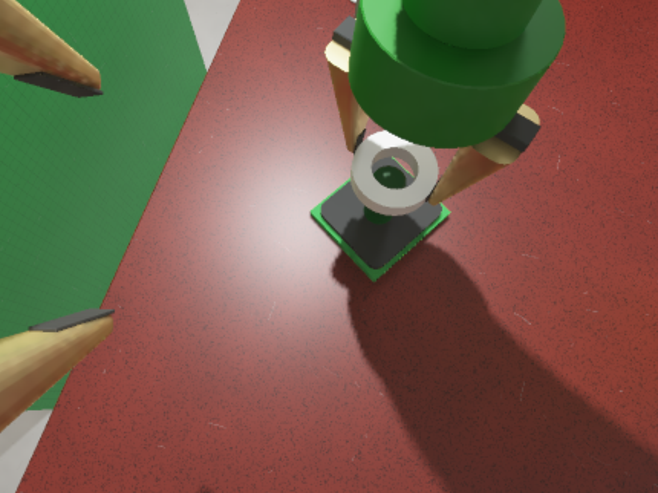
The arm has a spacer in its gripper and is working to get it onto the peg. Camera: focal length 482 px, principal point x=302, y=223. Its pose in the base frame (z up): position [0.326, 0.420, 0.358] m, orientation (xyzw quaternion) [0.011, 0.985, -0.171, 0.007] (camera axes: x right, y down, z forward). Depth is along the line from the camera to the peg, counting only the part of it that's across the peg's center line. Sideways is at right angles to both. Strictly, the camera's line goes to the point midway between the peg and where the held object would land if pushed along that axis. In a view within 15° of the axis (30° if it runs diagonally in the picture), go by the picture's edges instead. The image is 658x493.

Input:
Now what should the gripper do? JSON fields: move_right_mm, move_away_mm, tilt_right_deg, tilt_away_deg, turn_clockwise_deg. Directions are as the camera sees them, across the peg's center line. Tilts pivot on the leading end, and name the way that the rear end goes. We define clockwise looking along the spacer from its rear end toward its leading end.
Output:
{"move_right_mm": -0.6, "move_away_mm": 1.5, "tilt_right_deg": 0, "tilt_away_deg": 0, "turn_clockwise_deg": 0}

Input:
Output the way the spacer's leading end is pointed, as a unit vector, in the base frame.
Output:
[0.00, 0.00, -1.00]

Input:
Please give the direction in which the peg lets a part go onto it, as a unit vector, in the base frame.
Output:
[0.00, 0.00, -1.00]

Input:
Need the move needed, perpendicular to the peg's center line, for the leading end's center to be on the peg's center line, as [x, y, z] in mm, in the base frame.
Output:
[0.0, -1.6, 0.0]
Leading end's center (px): x=391, y=177
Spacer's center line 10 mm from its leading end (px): x=394, y=170
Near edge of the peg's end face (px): x=385, y=192
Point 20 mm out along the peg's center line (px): x=394, y=166
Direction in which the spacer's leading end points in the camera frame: [0.02, 0.34, 0.94]
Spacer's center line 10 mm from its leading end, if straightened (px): x=394, y=170
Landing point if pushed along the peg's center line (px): x=389, y=182
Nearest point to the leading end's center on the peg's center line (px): x=391, y=175
